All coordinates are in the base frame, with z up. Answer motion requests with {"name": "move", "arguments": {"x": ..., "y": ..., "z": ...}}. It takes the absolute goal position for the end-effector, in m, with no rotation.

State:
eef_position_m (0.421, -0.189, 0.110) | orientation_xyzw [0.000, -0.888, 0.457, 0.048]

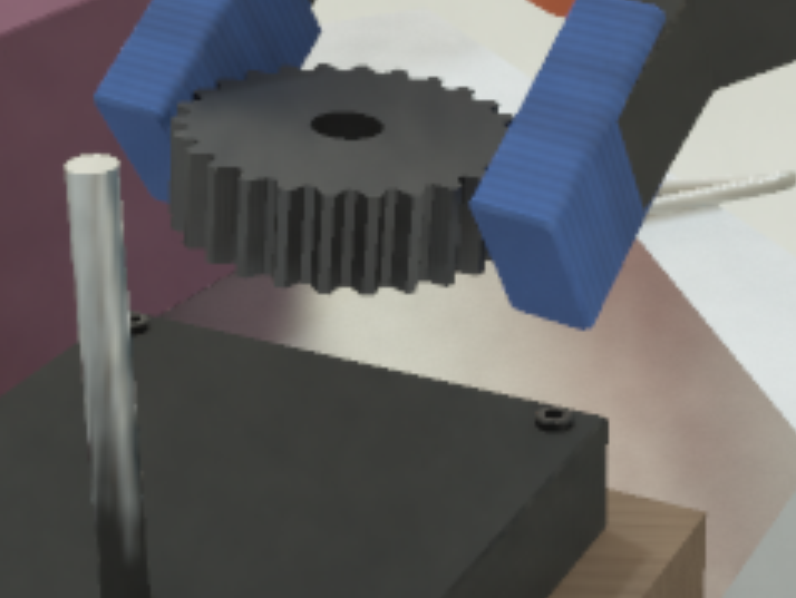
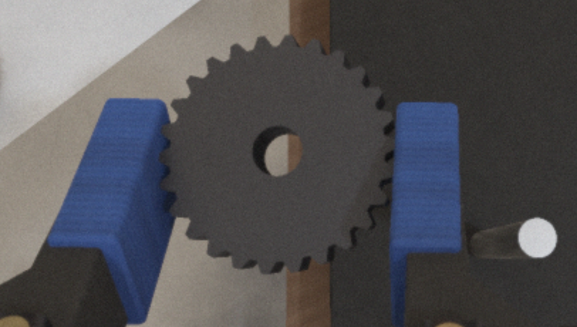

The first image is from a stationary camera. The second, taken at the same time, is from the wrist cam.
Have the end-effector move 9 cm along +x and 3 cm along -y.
{"name": "move", "arguments": {"x": 0.511, "y": -0.219, "z": 0.110}}
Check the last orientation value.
[0.000, -0.888, 0.457, 0.048]
